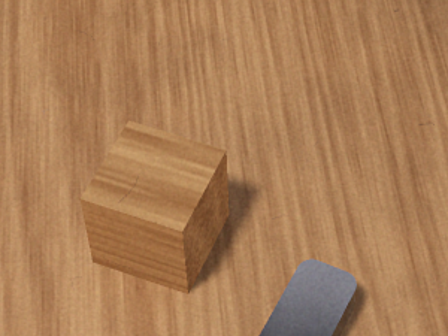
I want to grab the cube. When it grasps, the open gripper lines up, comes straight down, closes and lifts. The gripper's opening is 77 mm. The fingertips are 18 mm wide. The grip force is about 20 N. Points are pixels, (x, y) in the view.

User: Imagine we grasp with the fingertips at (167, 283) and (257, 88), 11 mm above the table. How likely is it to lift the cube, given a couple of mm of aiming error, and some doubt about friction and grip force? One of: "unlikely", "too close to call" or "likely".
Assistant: likely
